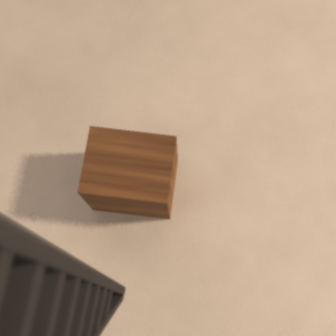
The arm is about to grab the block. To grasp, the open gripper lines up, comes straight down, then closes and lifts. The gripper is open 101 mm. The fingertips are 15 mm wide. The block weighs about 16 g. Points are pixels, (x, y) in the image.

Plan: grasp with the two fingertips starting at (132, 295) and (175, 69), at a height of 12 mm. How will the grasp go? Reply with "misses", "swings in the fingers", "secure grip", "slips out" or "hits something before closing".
secure grip
